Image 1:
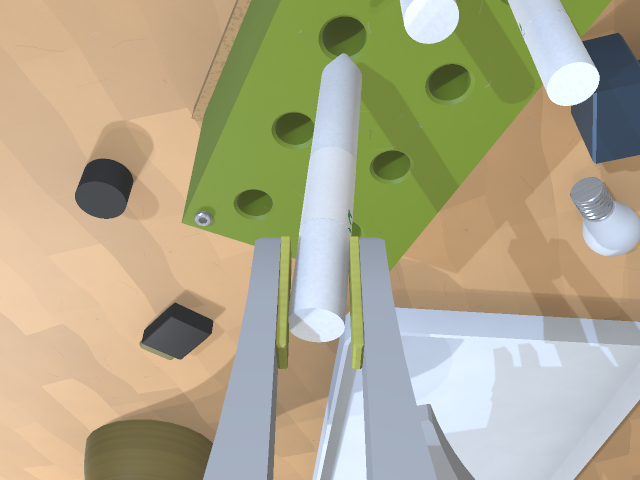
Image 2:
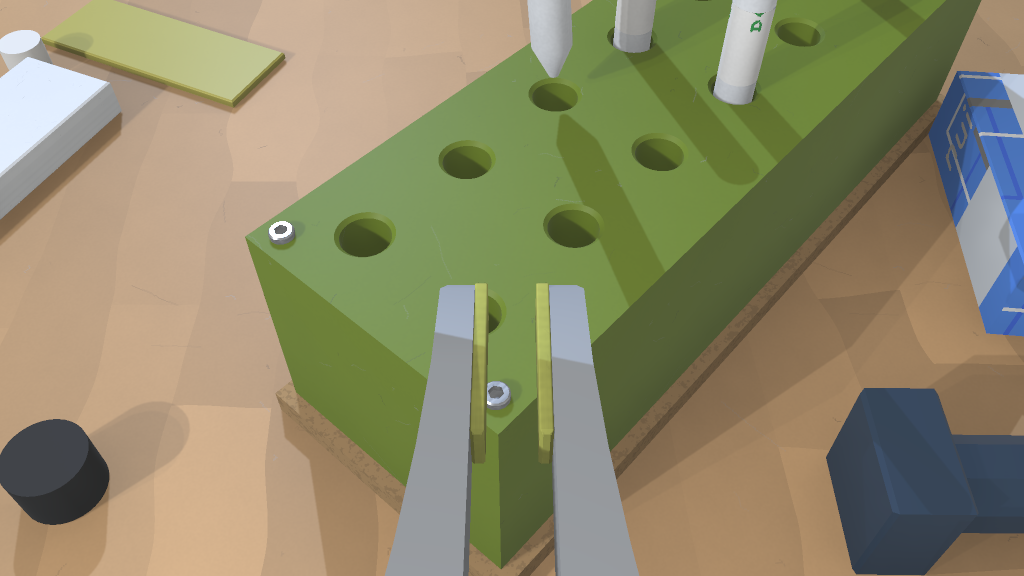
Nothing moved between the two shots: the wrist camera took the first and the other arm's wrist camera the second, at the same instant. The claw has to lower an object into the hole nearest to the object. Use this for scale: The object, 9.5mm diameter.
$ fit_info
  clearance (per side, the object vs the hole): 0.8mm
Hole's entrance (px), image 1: (344, 39)
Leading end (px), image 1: (343, 57)
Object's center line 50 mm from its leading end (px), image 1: (329, 199)
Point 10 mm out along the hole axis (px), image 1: (345, 60)
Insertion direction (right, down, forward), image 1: [0.00, -0.72, 0.70]
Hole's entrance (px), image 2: (555, 94)
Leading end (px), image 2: (553, 74)
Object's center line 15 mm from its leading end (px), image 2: (550, 19)
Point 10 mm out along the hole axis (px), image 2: (556, 59)
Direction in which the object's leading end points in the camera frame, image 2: [0.09, 0.64, 0.77]
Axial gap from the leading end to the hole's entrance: 7 mm
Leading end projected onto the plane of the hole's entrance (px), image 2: (552, 97)
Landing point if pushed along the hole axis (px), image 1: (343, 43)

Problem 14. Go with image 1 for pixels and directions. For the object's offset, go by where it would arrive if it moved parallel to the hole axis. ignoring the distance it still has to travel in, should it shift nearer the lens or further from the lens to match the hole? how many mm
nearer the lens, 1 mm

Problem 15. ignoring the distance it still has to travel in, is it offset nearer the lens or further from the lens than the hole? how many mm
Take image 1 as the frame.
further from the lens, 1 mm

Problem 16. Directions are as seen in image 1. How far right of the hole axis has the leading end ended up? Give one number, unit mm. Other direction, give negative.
0

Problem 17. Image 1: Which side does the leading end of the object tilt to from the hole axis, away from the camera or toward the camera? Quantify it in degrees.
Toward, 1°

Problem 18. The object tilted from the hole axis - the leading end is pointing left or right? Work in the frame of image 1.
Right

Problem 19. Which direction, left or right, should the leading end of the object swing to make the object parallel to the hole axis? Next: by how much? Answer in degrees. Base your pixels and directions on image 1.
Left, 5°

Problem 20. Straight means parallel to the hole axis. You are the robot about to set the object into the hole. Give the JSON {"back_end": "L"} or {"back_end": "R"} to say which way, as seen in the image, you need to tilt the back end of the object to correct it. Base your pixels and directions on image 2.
{"back_end": "R"}

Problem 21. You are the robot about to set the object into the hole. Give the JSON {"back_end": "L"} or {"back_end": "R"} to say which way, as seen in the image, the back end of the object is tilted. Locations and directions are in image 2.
{"back_end": "L"}

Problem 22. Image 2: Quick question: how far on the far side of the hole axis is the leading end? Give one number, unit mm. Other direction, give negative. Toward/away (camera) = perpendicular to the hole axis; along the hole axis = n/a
-1

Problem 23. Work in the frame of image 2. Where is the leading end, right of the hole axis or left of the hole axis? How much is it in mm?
Left, 1 mm
